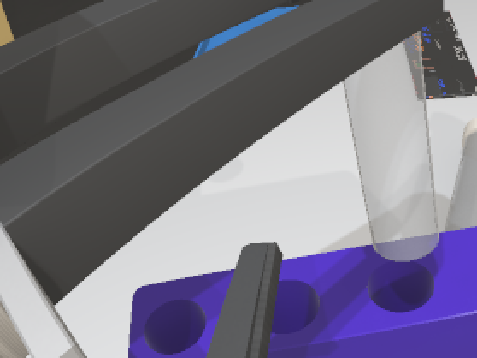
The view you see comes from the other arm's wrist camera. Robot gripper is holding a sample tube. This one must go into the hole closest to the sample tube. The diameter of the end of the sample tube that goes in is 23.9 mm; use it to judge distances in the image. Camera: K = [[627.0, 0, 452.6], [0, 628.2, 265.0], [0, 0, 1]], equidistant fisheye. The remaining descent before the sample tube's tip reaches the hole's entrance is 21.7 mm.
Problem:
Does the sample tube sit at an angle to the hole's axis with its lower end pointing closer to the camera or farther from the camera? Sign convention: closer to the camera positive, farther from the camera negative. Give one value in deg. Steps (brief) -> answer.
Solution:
If it were straight, the sample tube would be seen about 43° from end-on
It's seen about 49° from end-on
Its rear end leans 49 - 43 = 6° farther from the camera, so its lower end points closer to the camera
So: +6
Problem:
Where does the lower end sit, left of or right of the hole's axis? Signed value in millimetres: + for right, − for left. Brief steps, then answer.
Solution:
Lower end at (406, 240), hole at (400, 285)
Gap along the axis ≈ 21.7 mm
Pushed straight in, it lands at (407, 279)
Its miss has a component of 7.0 px right
Scale that way ≈ 2.63 px/mm
Offset = 7.0 / 2.63 = 2.7 mm
So: +2.7
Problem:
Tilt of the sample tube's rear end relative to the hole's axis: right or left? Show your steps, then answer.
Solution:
Lower end at (406, 240)
50 mm back along its center line: (388, 118)
If it were straight, that would be at (402, 126)
The difference has a component of 13.6 px left
At about 3.29 px/mm, that's 13.6 / 3.29 = 4.1 mm
Its rear end leans asin(4.1 / 50) = 5° that way, so its lower end points right
So: left
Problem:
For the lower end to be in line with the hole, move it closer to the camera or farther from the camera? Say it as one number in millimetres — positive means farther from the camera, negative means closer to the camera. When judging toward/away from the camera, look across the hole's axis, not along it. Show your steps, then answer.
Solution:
Lower end at (406, 240), hole at (400, 285)
Gap along the axis ≈ 21.7 mm
Pushed straight in, it lands at (407, 279)
Its miss has a component of 5.4 px farther from the camera
Scale that way ≈ 2.03 px/mm
Offset = 5.4 / 2.03 = 2.7 mm
So: -2.7
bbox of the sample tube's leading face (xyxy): [376, 221, 435, 261]
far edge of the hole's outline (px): (399, 259)
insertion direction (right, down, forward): [-0.03, 0.66, 0.75]
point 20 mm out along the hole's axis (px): (398, 249)
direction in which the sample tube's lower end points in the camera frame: [0.06, 0.72, 0.69]
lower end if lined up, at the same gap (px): (398, 246)
